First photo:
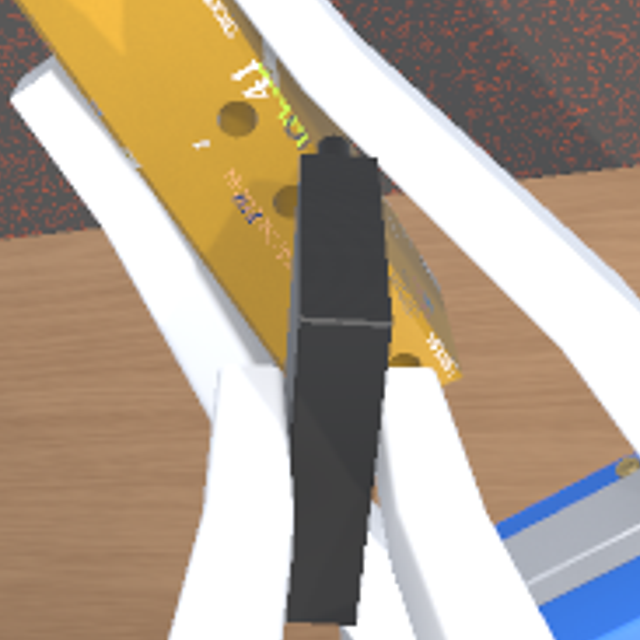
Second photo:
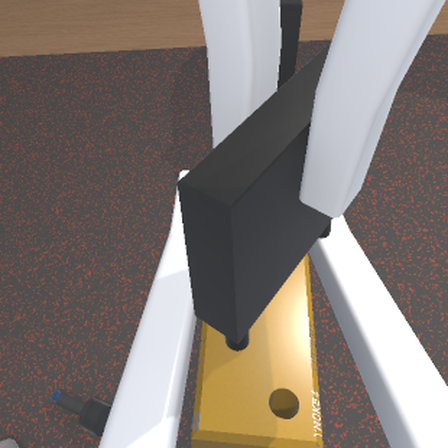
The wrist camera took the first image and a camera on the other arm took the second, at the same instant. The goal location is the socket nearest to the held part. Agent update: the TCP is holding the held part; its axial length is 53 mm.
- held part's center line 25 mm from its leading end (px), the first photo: (327, 349)
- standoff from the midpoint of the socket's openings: 2 mm
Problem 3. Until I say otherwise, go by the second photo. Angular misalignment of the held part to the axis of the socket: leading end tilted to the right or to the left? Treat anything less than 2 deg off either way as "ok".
right
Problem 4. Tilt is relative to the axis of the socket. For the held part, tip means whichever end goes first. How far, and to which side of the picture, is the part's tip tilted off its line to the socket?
4° to the right
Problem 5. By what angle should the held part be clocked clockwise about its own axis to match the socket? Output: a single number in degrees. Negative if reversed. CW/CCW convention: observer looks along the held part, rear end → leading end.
-33
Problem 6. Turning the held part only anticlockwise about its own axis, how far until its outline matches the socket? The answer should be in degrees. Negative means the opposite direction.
+33
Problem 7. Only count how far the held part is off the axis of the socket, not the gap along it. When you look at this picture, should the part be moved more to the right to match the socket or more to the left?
right
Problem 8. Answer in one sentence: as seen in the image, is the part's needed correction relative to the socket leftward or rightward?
Its needed correction is rightward.
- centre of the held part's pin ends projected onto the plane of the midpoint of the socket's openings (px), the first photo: (324, 246)
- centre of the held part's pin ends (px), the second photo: (282, 282)
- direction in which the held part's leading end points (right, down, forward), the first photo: [0.06, -0.52, 0.85]
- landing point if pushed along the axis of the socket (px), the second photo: (281, 286)
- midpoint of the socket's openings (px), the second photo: (281, 319)
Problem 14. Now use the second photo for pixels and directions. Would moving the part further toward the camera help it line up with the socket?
Yes
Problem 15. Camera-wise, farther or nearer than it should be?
Farther
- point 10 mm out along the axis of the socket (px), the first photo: (355, 323)
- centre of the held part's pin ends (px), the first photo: (324, 252)
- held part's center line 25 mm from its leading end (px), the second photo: (284, 212)
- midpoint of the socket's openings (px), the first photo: (350, 288)
